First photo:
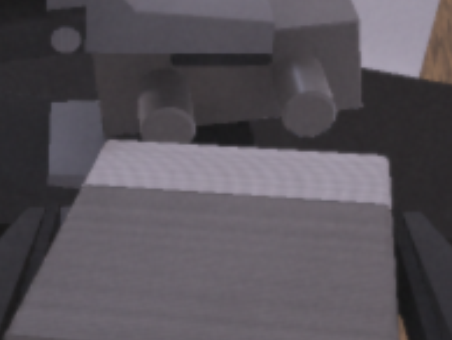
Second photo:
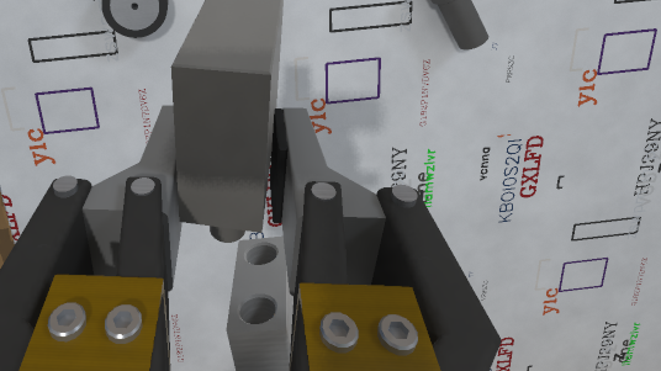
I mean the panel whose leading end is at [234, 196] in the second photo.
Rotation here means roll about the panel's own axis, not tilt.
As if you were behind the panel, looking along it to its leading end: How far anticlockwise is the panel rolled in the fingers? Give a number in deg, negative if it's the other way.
-7
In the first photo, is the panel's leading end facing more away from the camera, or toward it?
Toward
